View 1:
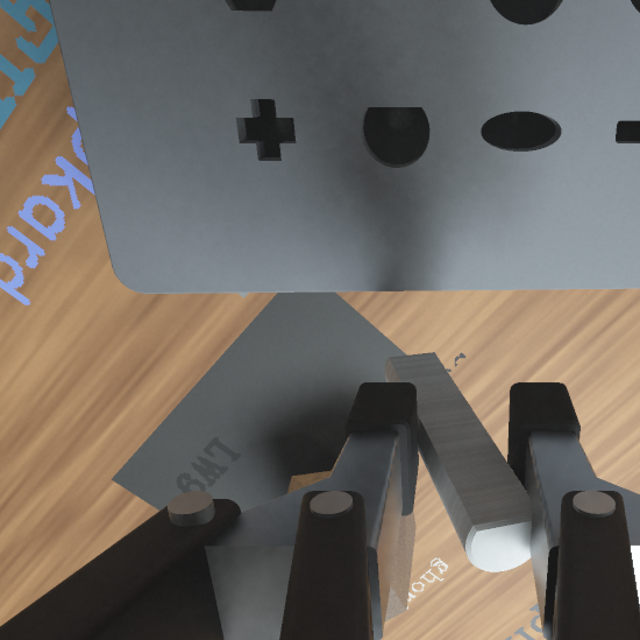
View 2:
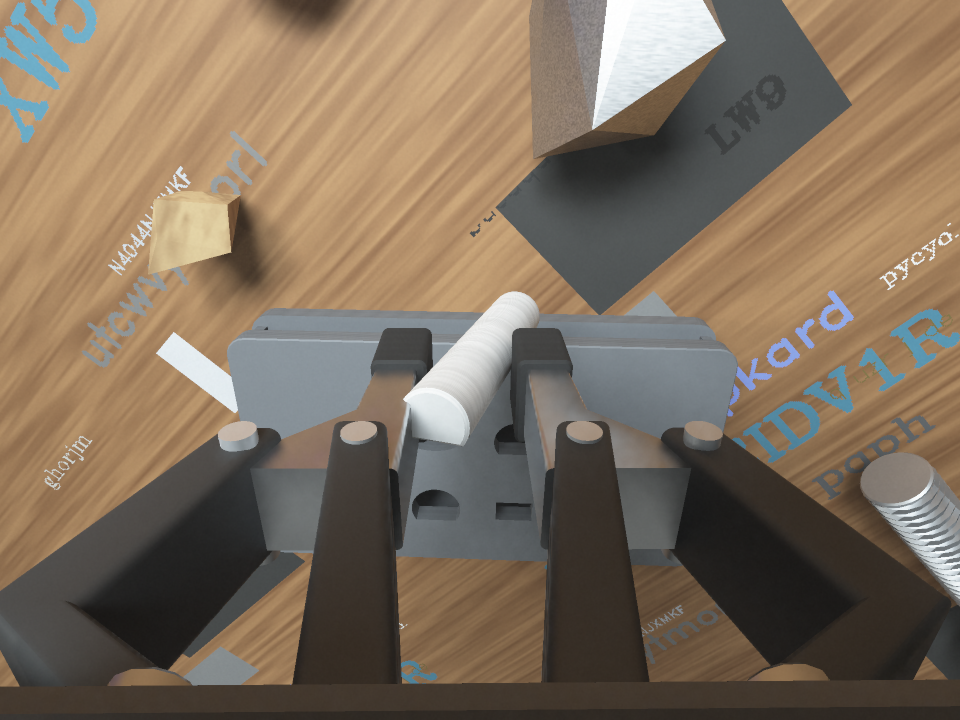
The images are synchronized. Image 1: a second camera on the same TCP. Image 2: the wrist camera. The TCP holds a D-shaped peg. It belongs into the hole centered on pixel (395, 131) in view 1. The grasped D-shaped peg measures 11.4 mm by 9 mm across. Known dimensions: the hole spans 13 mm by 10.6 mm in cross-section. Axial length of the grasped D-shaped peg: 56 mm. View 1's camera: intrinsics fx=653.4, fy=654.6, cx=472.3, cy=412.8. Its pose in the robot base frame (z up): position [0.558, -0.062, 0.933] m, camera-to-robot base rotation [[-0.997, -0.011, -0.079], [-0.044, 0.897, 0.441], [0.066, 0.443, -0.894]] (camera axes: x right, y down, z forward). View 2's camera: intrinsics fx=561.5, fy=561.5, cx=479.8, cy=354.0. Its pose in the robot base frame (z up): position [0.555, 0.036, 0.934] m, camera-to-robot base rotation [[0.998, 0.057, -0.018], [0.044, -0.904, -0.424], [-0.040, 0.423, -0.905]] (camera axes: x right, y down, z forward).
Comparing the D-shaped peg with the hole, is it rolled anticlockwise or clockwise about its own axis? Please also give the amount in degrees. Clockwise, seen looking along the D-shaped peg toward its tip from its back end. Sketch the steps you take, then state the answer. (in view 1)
Across its tip, its midline runs from (386, 371) to (435, 365)
Matched to the hole, that would run from (386, 371) to (435, 365)
So it's rolled about 0°
So: 0°
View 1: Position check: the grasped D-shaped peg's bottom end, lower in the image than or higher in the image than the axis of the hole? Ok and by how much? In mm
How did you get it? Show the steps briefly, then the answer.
Tip at (411, 368), hole at (395, 131)
Gap along the axis ≈ 11.0 mm
Pushed straight in, it lands at (412, 349)
Its miss has a component of 217.1 px toward the bottom of the picture
Scale that way ≈ 4.98 px/mm
Offset = 217.1 / 4.98 = 43.6 mm
So: lower, 43.6 mm
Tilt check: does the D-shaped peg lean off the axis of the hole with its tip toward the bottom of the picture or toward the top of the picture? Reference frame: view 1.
up
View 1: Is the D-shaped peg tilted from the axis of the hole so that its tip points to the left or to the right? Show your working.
Tip at (411, 368)
50 mm back along its center line: (493, 516)
If it were straight, that would be at (405, 510)
The difference has a component of 89.0 px to the right
At about 7.3 px/mm, that's 89.0 / 7.3 = 12.2 mm
Its back end leans asin(12.2 / 50) = 14° that way, so its tip points to the left
So: left
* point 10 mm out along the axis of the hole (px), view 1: (393, 134)
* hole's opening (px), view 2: (516, 443)
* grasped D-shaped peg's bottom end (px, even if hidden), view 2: (516, 314)
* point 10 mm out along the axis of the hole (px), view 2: (517, 464)
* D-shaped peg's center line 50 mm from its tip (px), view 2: (444, 407)
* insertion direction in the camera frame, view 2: [0.04, -0.42, 0.91]
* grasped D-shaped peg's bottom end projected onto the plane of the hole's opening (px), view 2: (515, 298)
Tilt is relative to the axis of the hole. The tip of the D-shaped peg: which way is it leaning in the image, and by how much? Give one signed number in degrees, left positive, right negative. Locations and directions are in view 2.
-14°
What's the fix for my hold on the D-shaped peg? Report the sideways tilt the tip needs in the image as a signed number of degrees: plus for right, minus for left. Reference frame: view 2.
-14°
